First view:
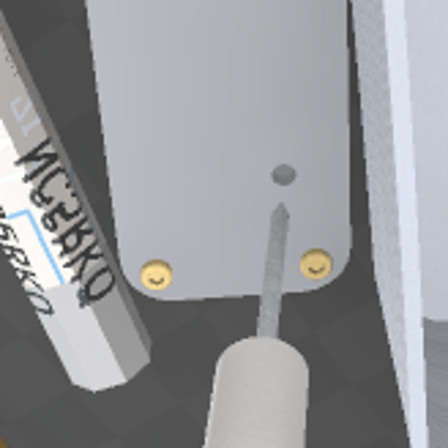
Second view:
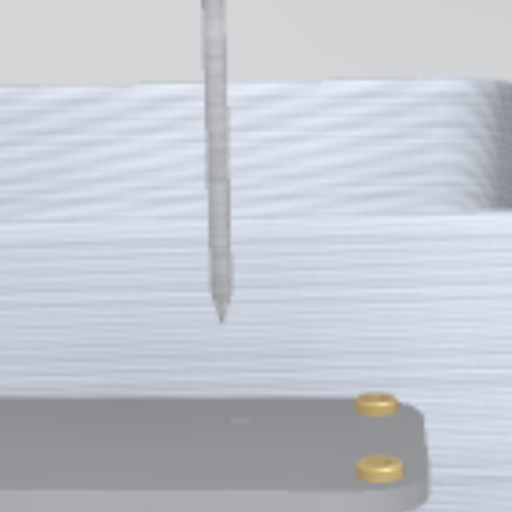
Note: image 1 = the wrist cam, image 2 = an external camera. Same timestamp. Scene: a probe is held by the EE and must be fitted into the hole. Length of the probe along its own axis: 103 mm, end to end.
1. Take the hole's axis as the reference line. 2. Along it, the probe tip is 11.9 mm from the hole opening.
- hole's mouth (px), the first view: (284, 175)
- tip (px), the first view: (281, 203)
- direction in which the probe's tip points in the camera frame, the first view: [0.08, -0.71, 0.70]
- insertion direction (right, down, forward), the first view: [-0.03, -0.71, 0.71]
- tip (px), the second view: (222, 323)
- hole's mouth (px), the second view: (240, 420)
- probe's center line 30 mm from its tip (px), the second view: (215, 61)
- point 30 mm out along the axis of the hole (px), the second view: (237, 163)
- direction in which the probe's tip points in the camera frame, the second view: [0.04, 0.89, 0.46]
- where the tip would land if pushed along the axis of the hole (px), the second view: (223, 422)
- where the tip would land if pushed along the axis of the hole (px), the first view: (276, 164)
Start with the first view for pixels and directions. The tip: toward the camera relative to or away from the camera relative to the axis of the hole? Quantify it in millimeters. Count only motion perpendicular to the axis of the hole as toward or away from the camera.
toward, 2 mm
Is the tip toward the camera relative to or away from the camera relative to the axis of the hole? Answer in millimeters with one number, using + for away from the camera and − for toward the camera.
-2
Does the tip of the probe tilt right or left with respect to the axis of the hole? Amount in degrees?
right, 6.5°
